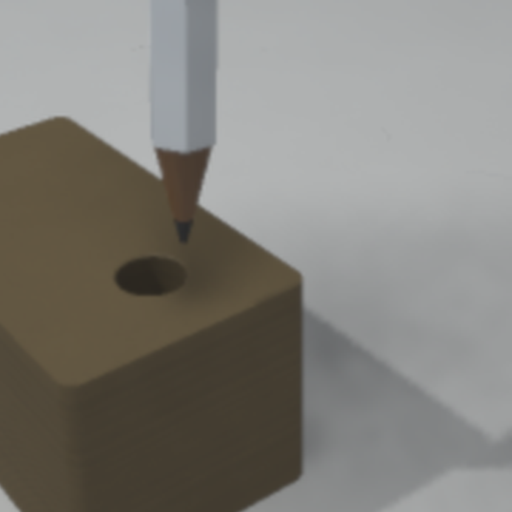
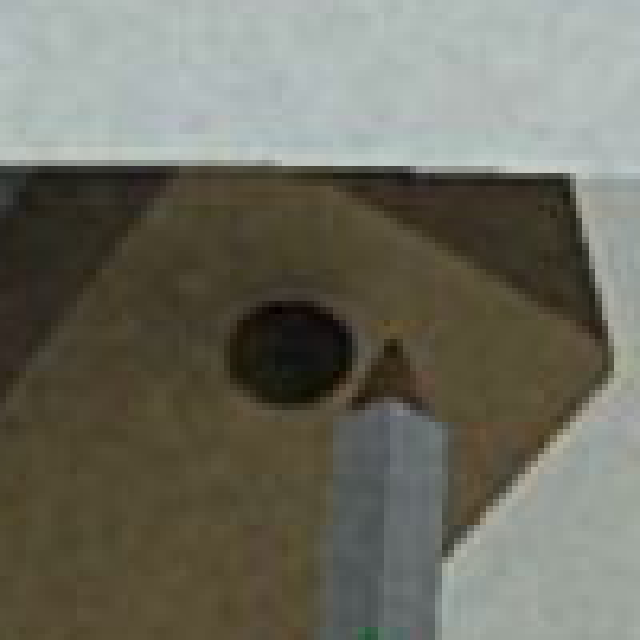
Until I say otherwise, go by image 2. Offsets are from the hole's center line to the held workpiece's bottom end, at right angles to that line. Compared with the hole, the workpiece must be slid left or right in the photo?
Left
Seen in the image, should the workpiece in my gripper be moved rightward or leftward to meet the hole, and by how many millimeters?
Leftward, 7.5 mm
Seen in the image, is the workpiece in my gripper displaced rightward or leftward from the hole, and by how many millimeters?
Rightward, 7.5 mm
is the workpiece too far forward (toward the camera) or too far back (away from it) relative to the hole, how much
too far forward, 7.0 mm
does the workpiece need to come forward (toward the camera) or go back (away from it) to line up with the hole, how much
back, 7.0 mm
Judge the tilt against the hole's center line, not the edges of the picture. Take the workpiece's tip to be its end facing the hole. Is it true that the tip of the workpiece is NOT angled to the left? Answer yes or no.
yes
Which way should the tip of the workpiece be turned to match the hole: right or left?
Left
